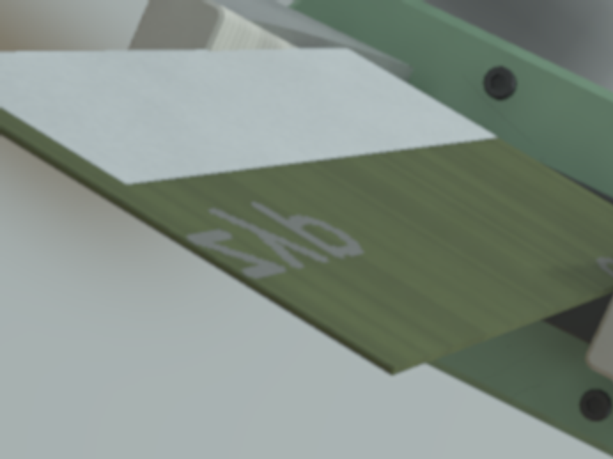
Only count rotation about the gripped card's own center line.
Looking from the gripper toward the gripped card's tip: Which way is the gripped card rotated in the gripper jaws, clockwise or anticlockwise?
Anticlockwise
